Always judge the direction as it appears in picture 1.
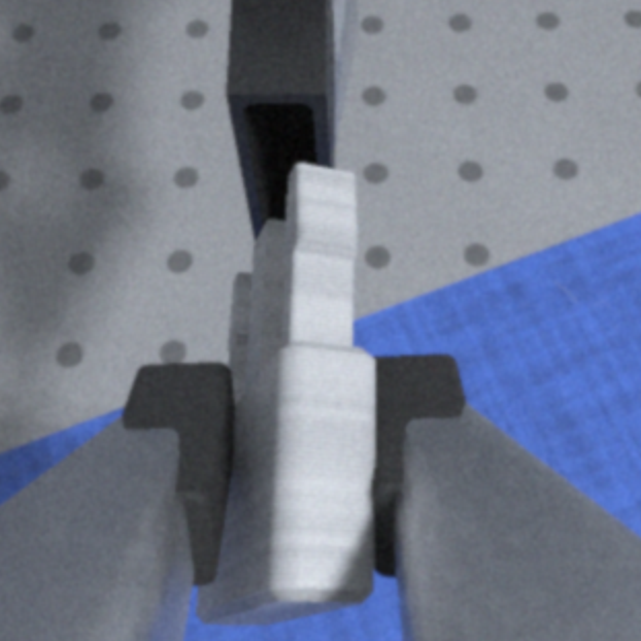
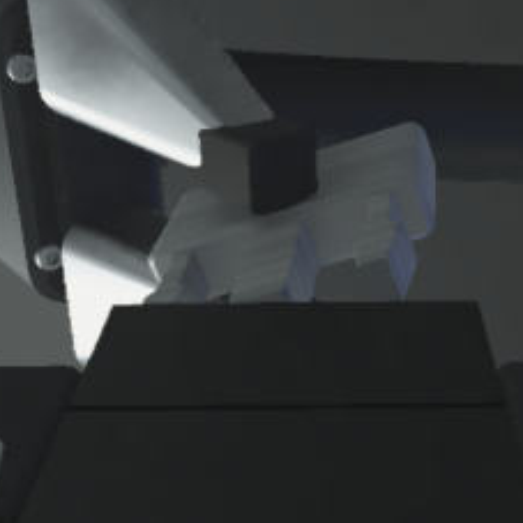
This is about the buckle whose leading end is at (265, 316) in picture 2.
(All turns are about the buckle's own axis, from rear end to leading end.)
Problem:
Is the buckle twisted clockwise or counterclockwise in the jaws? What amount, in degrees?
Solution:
19° clockwise
